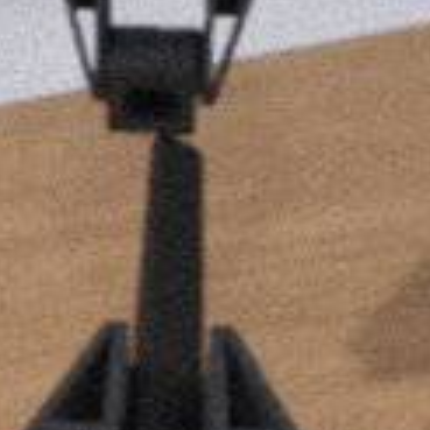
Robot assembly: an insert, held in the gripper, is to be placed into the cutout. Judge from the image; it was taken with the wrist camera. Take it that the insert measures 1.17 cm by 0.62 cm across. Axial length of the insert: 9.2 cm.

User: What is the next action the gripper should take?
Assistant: Roll the insert 28.8 degrees counterclockwise, as seen from its back end. Move the insert 6.3 mm left and 1.9 mm closer to the camera. Then guide it straight in.
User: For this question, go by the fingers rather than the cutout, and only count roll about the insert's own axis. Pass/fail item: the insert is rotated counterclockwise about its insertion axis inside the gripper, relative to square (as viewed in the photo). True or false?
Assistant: False
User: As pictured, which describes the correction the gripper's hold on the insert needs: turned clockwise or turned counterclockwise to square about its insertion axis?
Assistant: It needs to be turned counterclockwise.
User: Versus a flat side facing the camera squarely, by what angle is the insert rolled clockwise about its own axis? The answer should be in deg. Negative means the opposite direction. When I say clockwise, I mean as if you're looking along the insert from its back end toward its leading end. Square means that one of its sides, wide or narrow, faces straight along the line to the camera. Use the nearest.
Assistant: 28.8
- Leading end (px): x=177, y=153
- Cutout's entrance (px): x=151, y=104
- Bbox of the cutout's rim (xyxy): [121, 86, 181, 121]
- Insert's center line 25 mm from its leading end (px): x=174, y=218
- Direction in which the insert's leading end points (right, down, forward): [0.03, -0.66, 0.75]
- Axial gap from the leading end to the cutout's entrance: 17.8 mm
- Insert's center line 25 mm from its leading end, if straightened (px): x=174, y=218
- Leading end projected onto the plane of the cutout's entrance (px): x=179, y=114
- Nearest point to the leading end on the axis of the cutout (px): x=147, y=142
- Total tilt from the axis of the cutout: 0.0 degrees
